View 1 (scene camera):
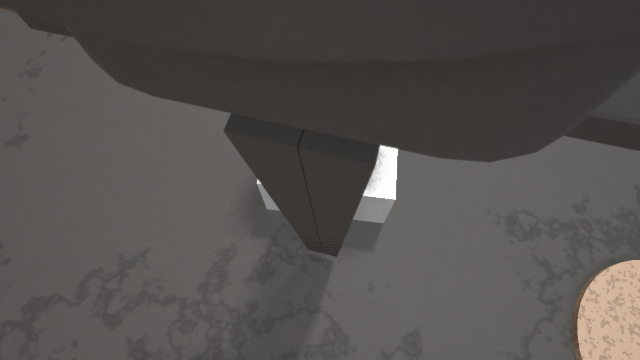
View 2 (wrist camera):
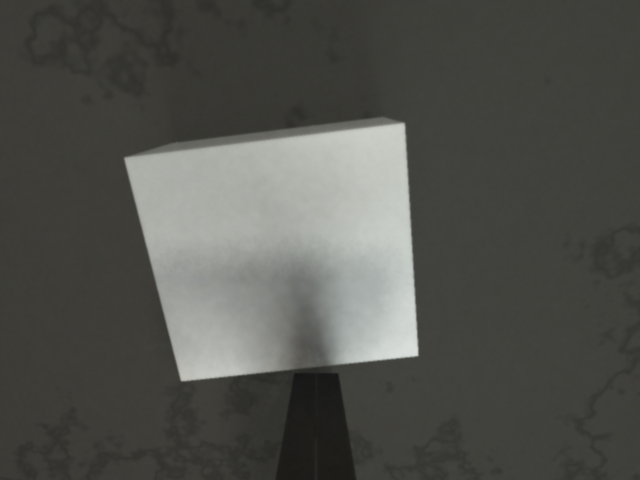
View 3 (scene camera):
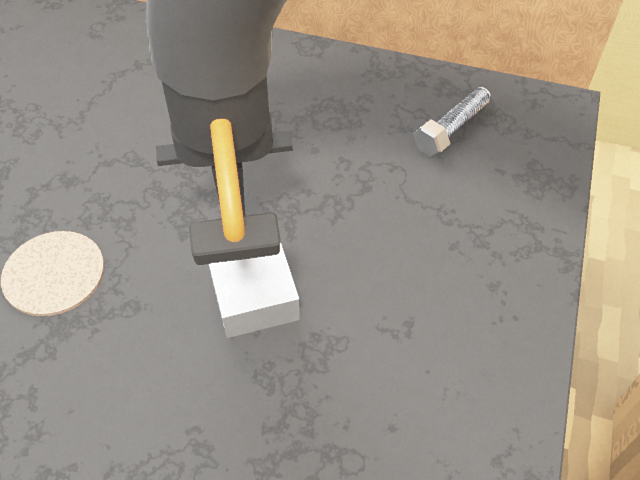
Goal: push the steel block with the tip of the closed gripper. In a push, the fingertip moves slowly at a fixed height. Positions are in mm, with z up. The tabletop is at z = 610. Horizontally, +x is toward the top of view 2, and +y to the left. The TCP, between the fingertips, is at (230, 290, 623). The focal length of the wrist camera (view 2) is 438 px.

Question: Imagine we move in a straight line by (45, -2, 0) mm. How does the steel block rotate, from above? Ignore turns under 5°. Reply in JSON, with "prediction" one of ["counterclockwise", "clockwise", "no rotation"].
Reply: {"prediction": "counterclockwise"}

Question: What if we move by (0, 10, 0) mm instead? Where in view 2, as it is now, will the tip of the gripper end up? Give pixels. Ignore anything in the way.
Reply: (286, 381)

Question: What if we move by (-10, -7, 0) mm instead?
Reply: (336, 406)

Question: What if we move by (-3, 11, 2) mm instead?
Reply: (282, 393)
